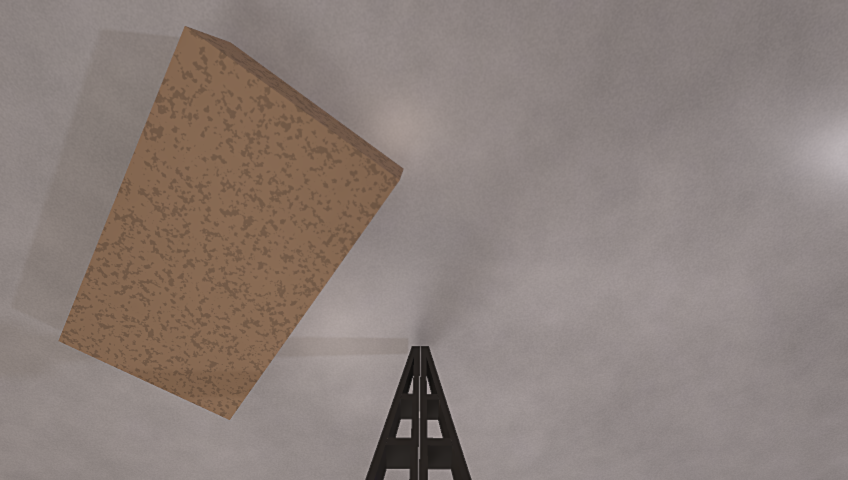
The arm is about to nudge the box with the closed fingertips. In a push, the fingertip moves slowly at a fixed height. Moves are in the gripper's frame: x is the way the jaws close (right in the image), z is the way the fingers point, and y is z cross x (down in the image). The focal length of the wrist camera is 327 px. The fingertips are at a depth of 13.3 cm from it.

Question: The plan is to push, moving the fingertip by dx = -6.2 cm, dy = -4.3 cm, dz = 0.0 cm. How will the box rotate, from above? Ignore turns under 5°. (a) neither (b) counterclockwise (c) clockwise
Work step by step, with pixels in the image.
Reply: The push goes from (420, 354) to (248, 255).
In the image, it goes mostly left.
The center of mass is at (230, 255). Projected to the push's height, it's at (238, 249).
The push's line passes through the center of mass.
Pushing left, through the center of mass, slides it with almost no turn.
Answer: a
